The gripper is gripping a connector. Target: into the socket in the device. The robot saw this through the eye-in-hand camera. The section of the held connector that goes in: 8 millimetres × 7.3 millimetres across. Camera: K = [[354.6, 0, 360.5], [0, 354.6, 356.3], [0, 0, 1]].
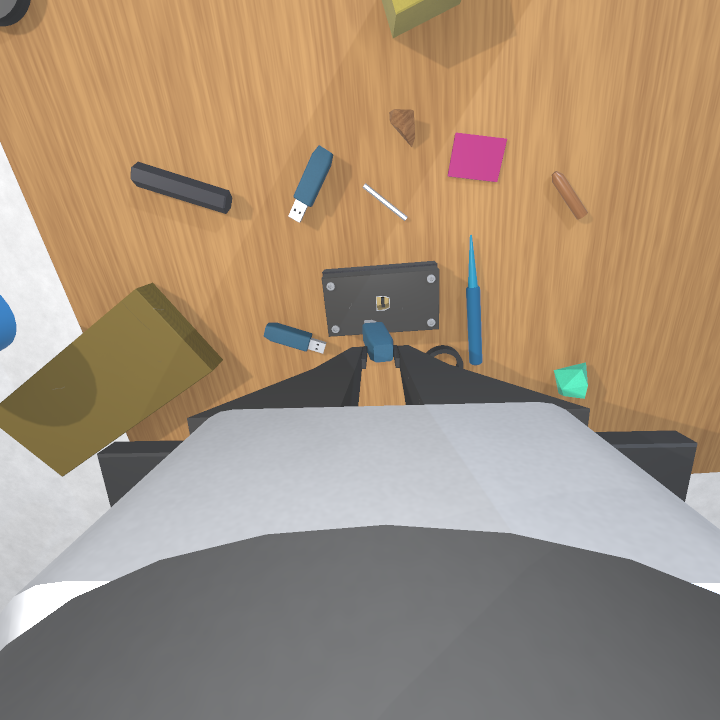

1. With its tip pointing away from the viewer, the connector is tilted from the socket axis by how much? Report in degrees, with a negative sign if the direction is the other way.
0
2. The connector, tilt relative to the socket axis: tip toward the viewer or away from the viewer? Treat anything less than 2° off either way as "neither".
neither
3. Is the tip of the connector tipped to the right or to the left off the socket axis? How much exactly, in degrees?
left, 8°
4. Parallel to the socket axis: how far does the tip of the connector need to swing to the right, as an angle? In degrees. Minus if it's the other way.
8
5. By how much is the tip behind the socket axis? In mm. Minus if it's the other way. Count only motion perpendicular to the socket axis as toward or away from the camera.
8.4
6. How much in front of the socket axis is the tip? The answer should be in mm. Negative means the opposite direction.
-8.4
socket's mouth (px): (383, 303)
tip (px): (370, 325)
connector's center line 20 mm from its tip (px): (375, 336)
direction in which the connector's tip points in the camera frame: [-0.12, -0.38, 0.92]
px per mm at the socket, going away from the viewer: 1.5
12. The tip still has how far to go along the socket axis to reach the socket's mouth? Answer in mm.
Can't tell exactly from nearly end-on: about 17 to 41 mm. A side view would help.
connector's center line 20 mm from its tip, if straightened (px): (370, 337)
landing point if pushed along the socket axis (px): (370, 316)
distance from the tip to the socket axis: 12.4 mm
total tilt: 8°
